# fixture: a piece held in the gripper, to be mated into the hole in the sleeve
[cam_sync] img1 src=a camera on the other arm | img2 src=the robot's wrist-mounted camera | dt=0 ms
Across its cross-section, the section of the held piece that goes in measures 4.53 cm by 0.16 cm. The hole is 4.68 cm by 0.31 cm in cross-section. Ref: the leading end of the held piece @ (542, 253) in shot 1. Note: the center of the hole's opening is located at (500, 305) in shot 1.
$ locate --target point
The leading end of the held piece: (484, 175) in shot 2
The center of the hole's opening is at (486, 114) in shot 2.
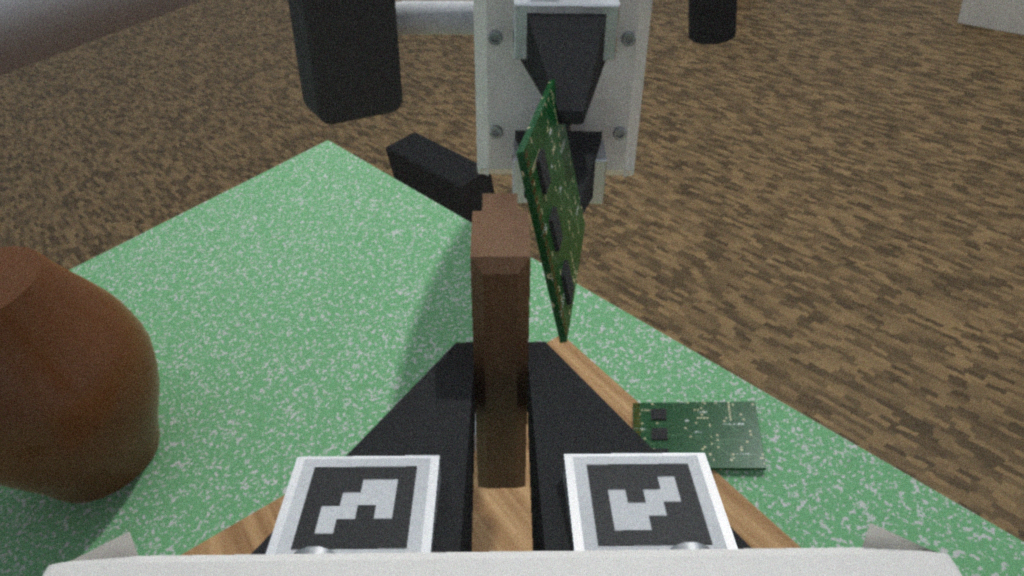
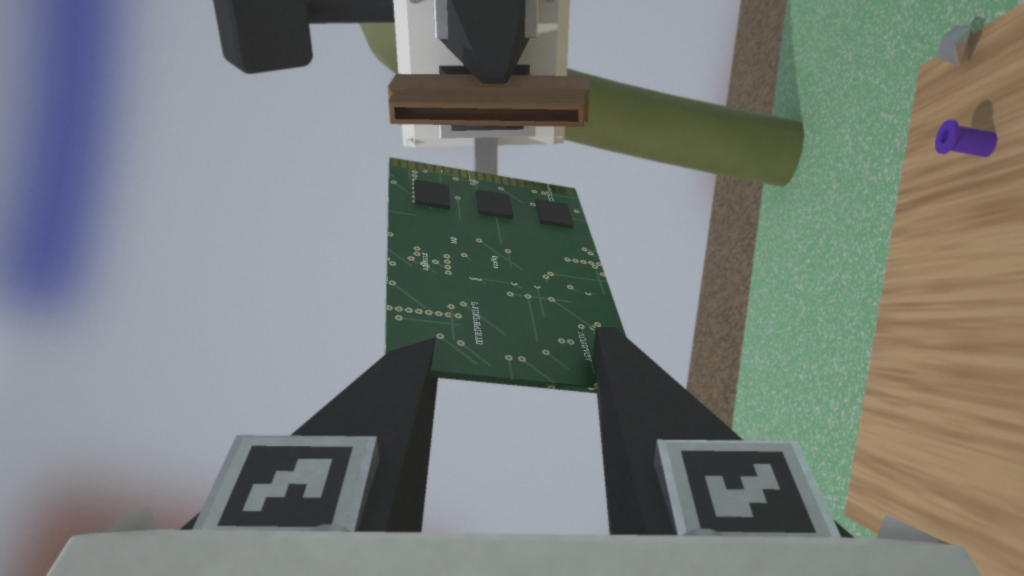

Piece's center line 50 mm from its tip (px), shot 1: (563, 175)
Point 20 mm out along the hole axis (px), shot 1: (500, 248)
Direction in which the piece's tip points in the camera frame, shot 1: [-0.15, 0.46, -0.87]
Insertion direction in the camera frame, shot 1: [0.02, 0.59, -0.80]
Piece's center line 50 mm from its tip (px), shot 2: (508, 312)
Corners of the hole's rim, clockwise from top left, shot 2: (394, 107), (579, 109), (578, 121), (394, 119)
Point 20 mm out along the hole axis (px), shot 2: (481, 140)
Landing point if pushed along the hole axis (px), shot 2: (489, 149)
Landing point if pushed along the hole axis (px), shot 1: (547, 307)

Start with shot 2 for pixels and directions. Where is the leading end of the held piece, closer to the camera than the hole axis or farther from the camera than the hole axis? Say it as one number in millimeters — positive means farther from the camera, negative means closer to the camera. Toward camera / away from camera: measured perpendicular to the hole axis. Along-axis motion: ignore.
8.9

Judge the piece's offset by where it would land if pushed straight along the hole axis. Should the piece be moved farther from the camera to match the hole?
No

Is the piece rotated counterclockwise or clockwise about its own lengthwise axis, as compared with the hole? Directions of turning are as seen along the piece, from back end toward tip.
Clockwise

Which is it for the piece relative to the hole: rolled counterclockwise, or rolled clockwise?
Clockwise

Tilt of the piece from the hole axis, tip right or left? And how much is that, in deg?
Left, 10°

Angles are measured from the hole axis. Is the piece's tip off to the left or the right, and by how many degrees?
The left, 10°

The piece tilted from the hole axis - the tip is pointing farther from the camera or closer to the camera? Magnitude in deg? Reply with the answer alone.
Closer, 8°

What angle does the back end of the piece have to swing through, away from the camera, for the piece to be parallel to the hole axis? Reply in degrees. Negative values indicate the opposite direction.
-8

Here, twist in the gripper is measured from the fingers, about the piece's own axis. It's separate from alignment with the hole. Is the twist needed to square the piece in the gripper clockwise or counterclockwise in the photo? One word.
counterclockwise
